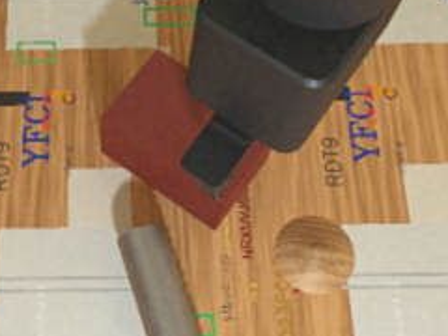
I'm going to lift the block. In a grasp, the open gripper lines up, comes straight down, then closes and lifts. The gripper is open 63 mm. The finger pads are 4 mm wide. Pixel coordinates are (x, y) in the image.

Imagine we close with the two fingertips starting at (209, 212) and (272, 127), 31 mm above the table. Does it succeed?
Yes
